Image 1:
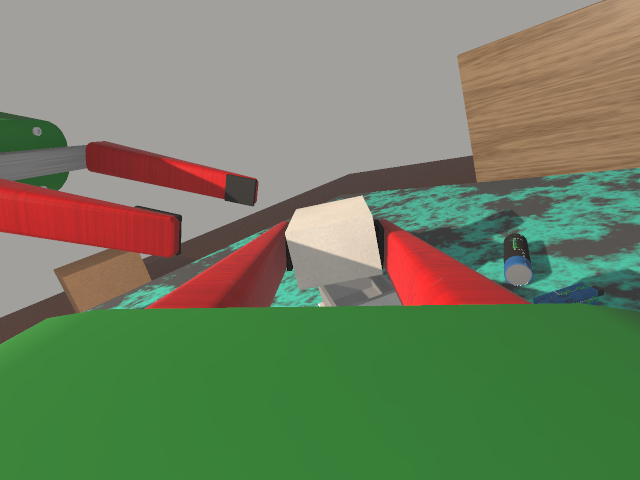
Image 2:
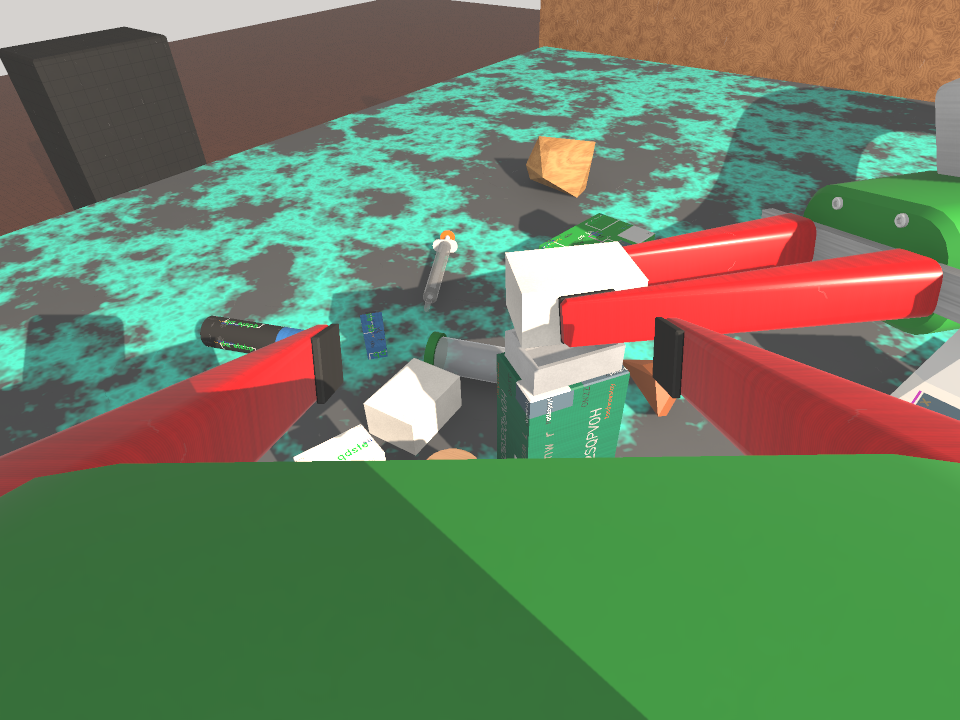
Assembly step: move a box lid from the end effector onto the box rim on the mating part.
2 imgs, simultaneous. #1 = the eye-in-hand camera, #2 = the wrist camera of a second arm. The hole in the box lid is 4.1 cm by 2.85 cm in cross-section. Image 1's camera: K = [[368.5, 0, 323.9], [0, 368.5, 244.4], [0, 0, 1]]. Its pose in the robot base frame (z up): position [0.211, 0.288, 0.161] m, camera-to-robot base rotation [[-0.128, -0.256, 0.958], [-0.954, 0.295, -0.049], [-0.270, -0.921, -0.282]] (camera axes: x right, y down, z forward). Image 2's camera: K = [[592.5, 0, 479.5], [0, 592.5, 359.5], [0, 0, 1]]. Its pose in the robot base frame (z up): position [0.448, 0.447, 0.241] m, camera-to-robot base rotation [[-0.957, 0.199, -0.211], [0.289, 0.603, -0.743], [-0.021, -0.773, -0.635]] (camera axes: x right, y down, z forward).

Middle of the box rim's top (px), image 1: x=354, y=284
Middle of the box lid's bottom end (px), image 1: x=339, y=263
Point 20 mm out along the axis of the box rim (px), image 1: x=343, y=243
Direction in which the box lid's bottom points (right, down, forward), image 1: [0.21, 0.94, 0.28]
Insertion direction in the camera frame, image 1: [0.27, 0.92, 0.28]
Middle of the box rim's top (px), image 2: x=564, y=337
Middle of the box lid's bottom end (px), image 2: x=570, y=319
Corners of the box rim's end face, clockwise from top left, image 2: x=504, y=331, x=590, y=308, x=625, y=344, x=534, y=371
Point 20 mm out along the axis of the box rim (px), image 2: x=567, y=296
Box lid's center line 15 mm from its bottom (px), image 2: x=572, y=285
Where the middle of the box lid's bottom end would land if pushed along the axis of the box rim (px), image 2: x=567, y=343
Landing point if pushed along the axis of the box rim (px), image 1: x=346, y=287

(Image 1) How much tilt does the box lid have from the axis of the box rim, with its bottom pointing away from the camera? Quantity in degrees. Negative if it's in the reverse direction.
0

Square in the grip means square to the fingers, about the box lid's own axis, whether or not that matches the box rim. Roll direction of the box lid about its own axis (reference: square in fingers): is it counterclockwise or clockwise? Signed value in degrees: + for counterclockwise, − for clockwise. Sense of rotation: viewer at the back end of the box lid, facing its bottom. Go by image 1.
0

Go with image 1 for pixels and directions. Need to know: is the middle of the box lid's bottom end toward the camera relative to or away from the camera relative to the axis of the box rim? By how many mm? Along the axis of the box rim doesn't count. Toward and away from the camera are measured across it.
0 mm

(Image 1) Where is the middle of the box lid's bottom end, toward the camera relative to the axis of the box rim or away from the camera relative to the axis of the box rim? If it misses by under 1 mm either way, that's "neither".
neither

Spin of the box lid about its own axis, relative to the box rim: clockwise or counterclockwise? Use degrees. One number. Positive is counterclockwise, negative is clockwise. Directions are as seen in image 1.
-14

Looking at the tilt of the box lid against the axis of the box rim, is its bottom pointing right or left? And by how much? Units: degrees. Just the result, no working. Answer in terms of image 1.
4° left

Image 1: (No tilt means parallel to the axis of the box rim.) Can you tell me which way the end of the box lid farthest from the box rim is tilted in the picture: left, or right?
Right

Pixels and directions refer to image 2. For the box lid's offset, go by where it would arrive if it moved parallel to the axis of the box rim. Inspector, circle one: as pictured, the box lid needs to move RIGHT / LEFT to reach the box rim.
Left
